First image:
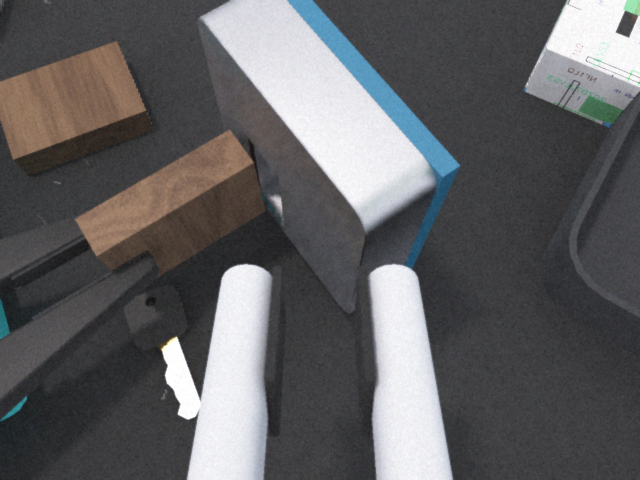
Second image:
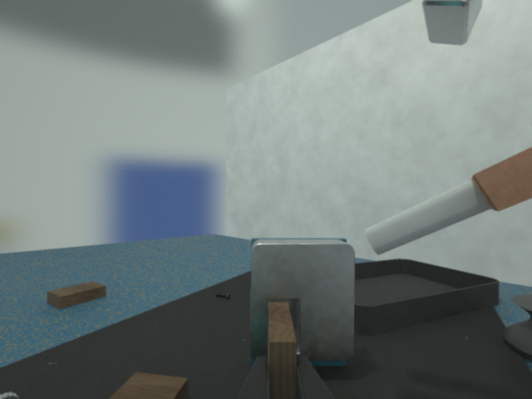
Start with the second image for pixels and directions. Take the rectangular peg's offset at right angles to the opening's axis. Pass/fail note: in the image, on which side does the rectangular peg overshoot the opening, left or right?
Left
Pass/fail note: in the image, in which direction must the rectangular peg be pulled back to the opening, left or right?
Right
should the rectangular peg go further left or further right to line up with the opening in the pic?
further right
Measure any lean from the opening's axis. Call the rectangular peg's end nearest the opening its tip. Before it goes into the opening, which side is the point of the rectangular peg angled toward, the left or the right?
It's angled toward the right.
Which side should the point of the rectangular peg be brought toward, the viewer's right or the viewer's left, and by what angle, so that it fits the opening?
The viewer's left, 2°
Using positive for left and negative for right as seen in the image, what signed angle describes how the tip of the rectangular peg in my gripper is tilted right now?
-2°
